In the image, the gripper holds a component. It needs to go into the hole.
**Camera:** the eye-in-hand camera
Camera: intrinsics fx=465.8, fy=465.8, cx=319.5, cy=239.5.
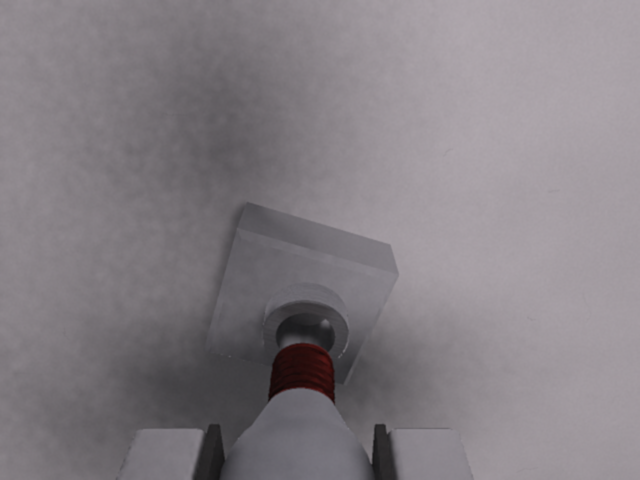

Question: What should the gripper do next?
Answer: It's lined up and straight, so push it straight in.
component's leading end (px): (303, 365)
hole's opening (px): (305, 337)
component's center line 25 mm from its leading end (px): (298, 464)
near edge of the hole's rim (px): (306, 313)
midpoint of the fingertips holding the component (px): (298, 460)
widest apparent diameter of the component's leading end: 60 px
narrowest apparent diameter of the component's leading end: 46 px
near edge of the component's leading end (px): (304, 341)
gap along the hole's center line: 9.7 mm
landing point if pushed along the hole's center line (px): (304, 337)
